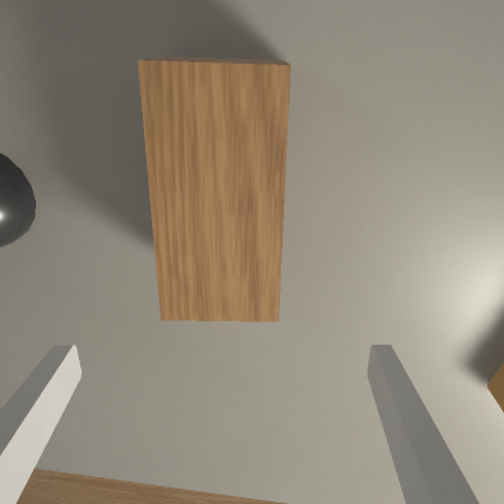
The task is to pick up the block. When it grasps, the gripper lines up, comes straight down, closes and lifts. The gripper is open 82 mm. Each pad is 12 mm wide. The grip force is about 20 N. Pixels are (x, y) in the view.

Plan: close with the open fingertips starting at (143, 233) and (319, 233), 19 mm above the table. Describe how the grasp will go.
It's held firmly, and lifts cleanly.
